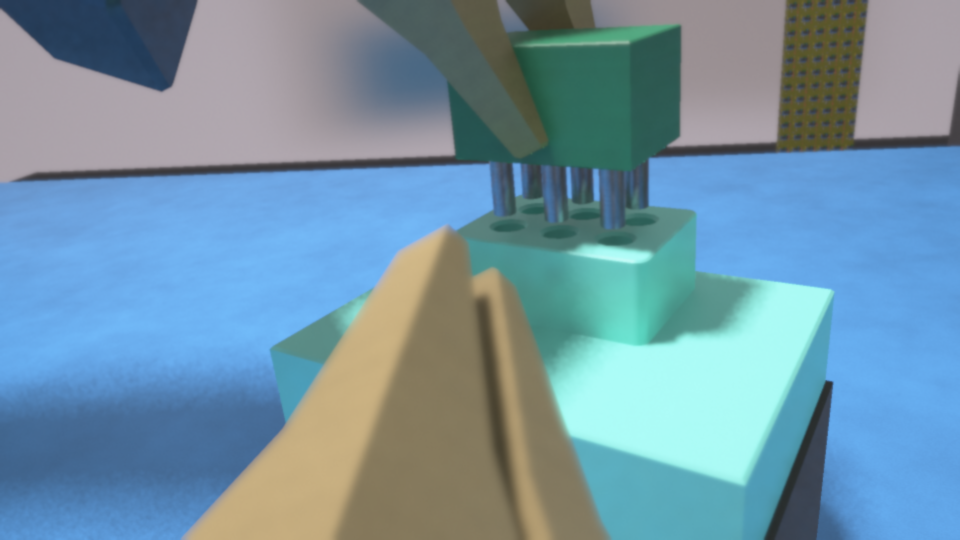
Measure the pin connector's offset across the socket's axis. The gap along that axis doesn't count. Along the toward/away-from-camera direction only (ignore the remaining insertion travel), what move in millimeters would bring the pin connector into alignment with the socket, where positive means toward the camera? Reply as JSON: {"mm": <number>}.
{"mm": -1.3}
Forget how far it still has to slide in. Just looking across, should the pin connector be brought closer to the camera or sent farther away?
farther away
